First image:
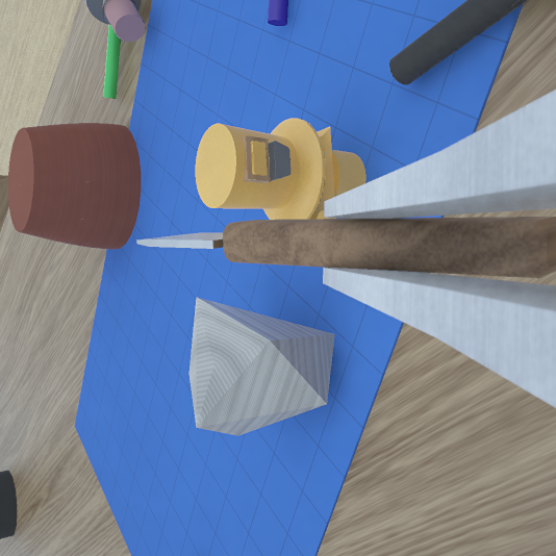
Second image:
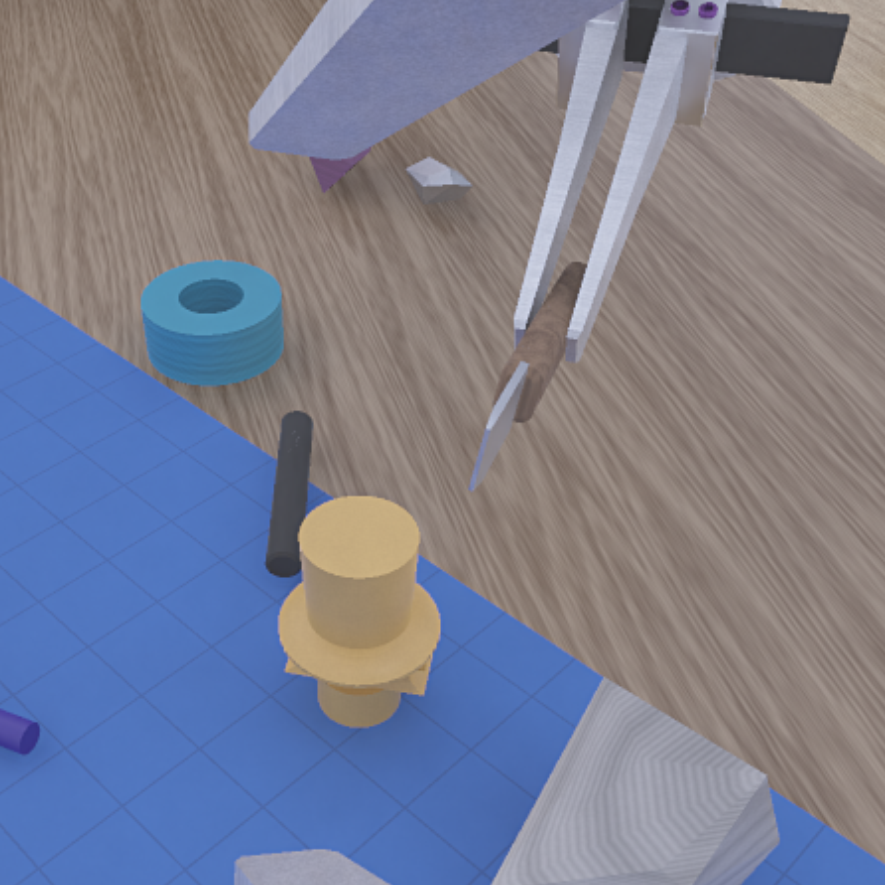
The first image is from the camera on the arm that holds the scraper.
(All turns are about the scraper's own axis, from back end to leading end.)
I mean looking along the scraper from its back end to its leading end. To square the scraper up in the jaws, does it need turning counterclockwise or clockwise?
Clockwise
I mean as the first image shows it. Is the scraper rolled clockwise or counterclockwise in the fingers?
Counterclockwise
